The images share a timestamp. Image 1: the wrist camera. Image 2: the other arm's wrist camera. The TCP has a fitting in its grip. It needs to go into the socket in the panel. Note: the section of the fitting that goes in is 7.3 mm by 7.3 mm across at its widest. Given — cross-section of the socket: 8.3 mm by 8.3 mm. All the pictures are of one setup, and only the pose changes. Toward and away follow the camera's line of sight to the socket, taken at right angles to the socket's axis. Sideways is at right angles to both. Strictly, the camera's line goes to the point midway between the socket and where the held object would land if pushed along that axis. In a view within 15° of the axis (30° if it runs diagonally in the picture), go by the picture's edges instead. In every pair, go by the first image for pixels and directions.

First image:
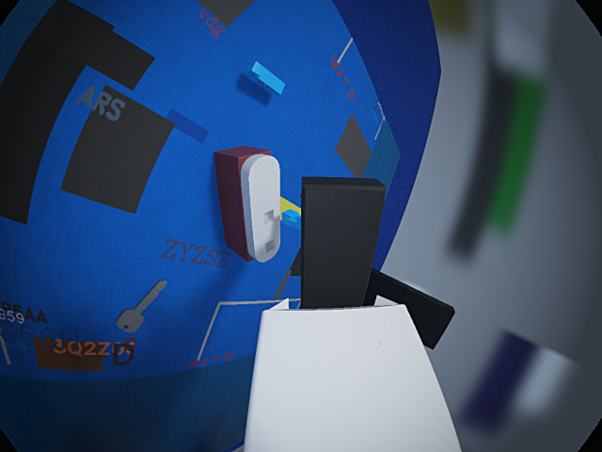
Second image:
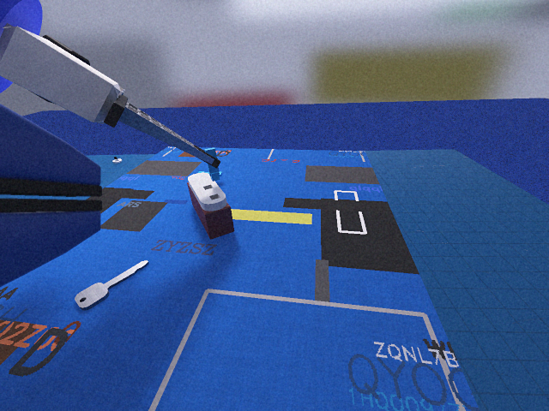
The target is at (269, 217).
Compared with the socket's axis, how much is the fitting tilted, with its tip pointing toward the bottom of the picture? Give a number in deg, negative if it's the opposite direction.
0
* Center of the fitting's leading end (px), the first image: (285, 215)
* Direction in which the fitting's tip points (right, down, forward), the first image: [-0.75, -0.36, 0.56]

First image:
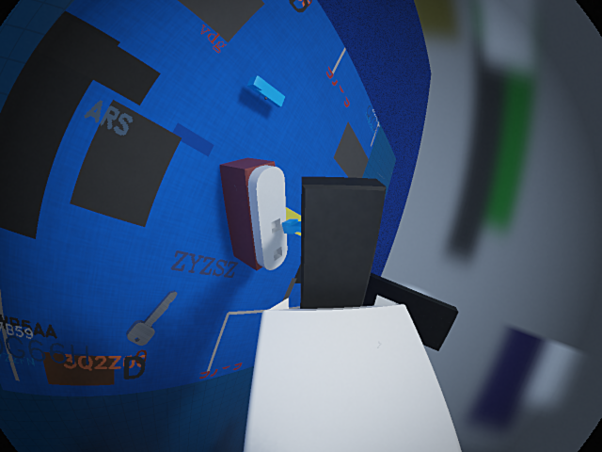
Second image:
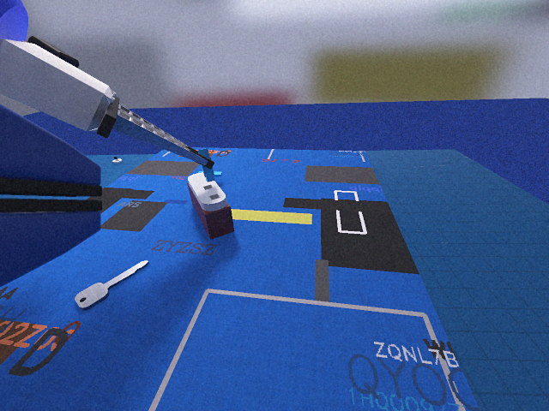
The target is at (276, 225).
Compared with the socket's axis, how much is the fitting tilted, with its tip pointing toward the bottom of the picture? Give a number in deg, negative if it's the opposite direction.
14
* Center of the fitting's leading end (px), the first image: (286, 226)
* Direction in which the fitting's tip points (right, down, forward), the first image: [-0.73, -0.02, 0.69]

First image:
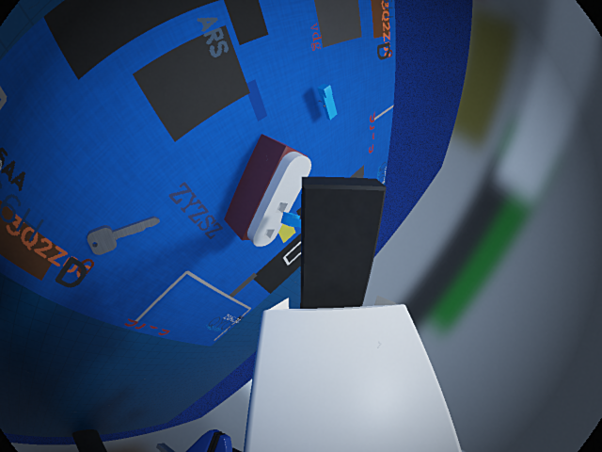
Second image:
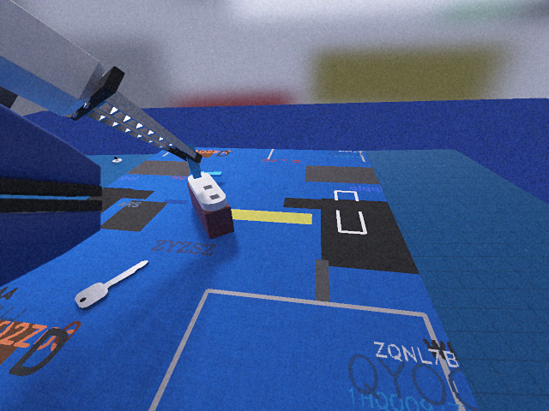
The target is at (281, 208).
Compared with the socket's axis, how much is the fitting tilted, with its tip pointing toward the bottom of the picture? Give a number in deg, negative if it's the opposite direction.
15
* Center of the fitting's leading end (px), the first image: (285, 217)
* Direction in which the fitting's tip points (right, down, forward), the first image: [-0.76, -0.30, 0.58]

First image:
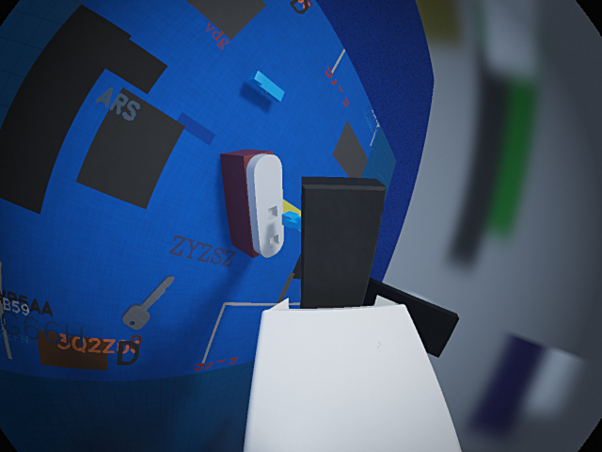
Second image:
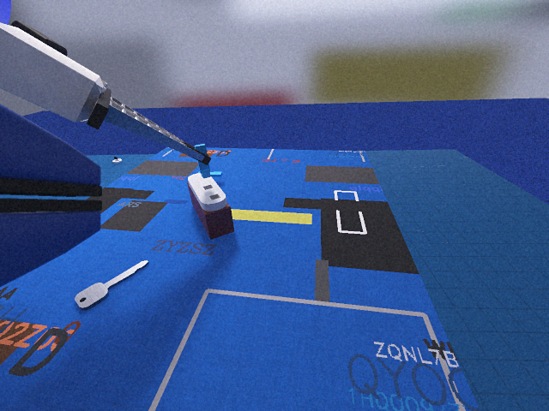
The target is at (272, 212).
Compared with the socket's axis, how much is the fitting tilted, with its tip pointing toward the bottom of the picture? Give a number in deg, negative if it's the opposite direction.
0
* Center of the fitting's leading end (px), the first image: (285, 217)
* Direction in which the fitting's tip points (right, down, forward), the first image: [-0.76, -0.30, 0.58]

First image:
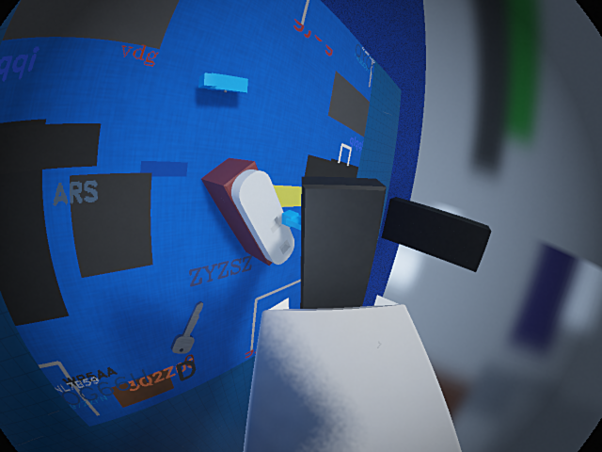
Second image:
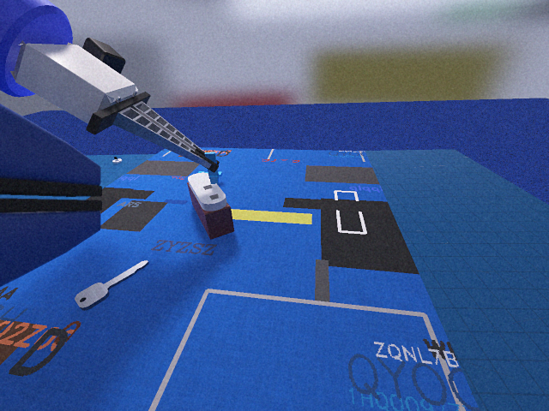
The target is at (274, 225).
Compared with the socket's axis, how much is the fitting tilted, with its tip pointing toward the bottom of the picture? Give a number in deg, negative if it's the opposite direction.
-1
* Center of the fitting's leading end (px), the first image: (285, 216)
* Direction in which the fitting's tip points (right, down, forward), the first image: [-0.77, -0.33, 0.55]
